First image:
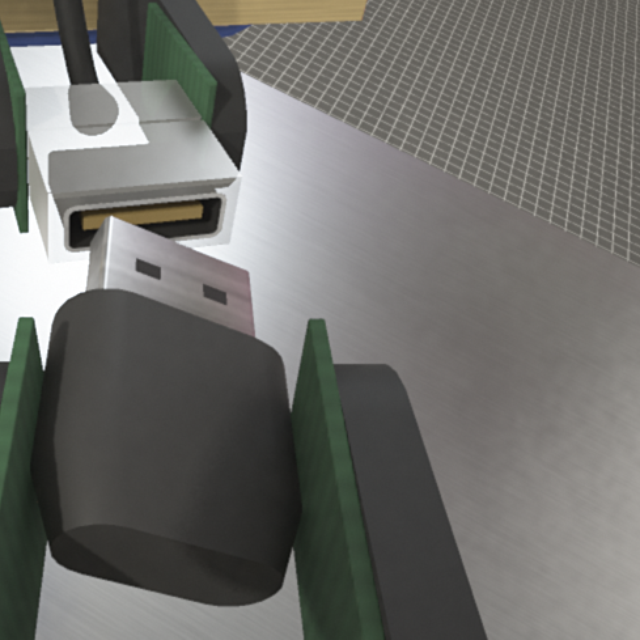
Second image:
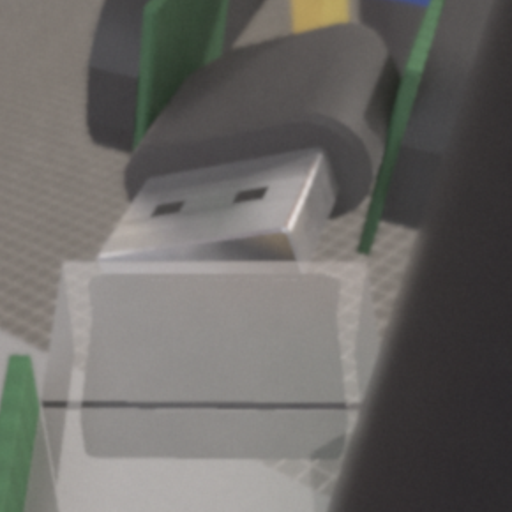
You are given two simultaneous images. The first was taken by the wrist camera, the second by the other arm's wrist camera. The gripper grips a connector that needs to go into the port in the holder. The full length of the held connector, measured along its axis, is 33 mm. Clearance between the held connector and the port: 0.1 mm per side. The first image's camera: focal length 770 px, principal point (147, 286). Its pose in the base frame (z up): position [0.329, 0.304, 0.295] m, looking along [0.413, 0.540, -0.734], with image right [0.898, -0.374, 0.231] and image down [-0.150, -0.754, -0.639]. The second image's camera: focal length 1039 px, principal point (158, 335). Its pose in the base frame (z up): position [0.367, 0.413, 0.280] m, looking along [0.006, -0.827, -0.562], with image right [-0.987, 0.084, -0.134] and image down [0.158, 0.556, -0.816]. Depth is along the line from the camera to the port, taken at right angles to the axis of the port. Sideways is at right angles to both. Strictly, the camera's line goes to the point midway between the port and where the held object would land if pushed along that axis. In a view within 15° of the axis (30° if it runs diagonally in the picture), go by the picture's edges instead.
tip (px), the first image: (171, 257)
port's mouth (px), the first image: (146, 222)
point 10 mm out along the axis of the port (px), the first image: (174, 283)
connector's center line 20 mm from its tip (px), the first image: (170, 421)
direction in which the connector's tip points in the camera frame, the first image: [0.02, -0.70, 0.71]
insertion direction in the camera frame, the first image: [-0.27, -0.63, 0.72]
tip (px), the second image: (196, 267)
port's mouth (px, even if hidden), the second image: (213, 304)
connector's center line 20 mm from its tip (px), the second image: (265, 136)
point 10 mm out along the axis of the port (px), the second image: (213, 214)
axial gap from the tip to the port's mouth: 5.0 mm
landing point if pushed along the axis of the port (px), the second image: (195, 314)
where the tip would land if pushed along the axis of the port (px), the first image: (157, 229)
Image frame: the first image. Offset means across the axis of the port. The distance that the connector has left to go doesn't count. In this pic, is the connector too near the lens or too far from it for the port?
Too far
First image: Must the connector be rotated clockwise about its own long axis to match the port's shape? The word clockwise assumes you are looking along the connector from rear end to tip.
no
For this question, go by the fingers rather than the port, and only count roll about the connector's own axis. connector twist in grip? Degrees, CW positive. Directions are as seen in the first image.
+28°
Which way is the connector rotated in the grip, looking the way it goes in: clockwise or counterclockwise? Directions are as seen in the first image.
clockwise
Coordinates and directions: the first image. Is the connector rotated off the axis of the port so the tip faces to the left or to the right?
right
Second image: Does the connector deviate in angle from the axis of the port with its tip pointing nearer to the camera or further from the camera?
nearer
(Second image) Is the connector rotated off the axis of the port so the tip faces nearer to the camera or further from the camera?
nearer
